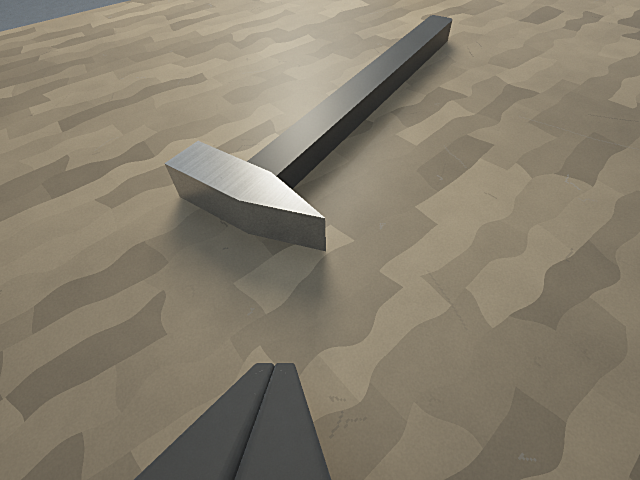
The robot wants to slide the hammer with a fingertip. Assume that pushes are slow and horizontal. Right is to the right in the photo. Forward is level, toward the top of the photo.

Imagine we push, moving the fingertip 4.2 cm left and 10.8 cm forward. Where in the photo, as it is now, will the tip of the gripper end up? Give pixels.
[211, 161]

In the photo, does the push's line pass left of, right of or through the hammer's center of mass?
Left of it

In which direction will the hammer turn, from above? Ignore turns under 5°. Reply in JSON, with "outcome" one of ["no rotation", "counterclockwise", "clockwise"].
{"outcome": "clockwise"}

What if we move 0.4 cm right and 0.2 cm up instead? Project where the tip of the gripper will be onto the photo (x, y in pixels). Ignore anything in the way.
[286, 369]

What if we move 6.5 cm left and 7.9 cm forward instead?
[149, 202]

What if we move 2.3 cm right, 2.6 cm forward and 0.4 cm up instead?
[344, 293]
